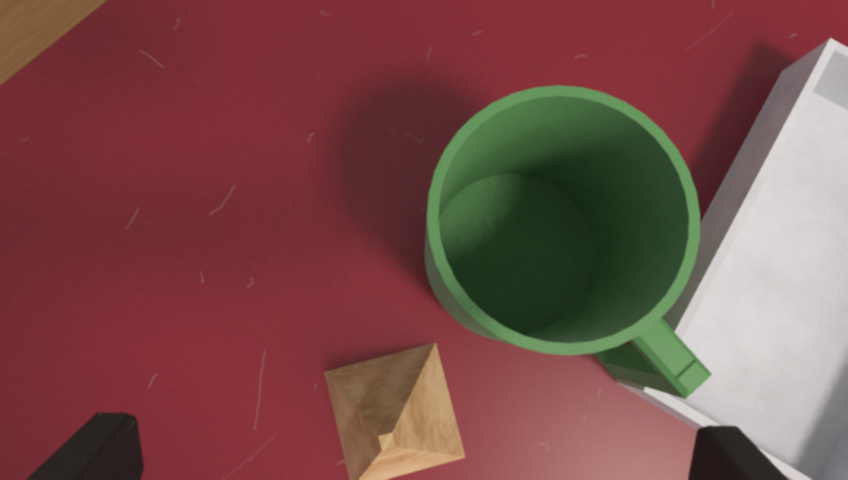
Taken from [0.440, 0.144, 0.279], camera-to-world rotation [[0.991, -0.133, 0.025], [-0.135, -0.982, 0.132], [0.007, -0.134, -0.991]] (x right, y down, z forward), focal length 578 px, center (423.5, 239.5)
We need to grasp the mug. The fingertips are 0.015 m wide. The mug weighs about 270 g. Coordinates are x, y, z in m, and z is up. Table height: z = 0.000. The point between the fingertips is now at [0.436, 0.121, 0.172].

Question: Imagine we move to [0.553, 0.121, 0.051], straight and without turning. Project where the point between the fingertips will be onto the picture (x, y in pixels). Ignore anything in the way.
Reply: [715, 336]

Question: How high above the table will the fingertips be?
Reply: 0.051 m

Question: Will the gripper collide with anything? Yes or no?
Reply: Yes

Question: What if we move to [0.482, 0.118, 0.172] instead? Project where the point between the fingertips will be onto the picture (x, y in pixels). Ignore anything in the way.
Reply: [669, 431]

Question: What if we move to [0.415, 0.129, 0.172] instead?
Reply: [297, 417]

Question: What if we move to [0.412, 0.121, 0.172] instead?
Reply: [283, 468]

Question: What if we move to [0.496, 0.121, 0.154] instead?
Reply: [700, 390]

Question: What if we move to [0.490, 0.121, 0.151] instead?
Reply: [662, 393]

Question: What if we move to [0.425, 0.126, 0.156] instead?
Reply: [363, 413]

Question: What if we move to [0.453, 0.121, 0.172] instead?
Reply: [511, 435]
